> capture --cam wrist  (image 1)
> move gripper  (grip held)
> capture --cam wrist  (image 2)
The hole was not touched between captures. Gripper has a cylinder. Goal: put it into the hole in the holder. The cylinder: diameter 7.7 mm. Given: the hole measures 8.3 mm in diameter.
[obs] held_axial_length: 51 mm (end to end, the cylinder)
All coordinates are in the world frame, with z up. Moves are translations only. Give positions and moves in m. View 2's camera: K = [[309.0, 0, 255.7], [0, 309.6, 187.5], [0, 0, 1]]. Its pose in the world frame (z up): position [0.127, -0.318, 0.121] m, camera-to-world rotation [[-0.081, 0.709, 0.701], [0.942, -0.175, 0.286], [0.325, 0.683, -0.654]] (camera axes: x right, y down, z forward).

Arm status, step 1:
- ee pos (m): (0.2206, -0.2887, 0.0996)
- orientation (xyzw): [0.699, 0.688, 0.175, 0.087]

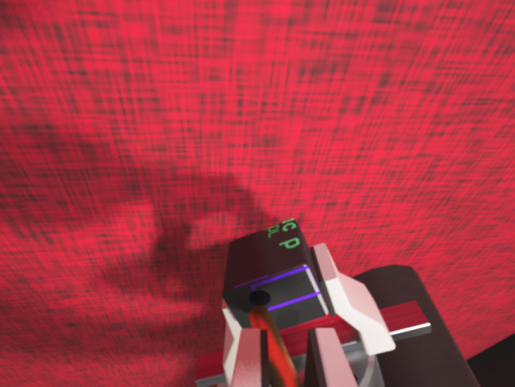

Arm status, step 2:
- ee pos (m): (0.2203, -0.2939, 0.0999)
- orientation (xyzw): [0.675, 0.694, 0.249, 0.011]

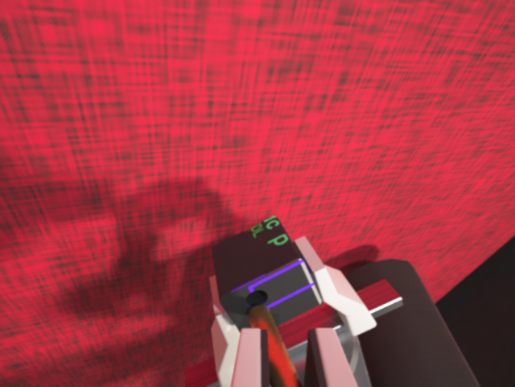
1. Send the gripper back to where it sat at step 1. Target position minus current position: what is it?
(0.0003, 0.0052, -0.0003)
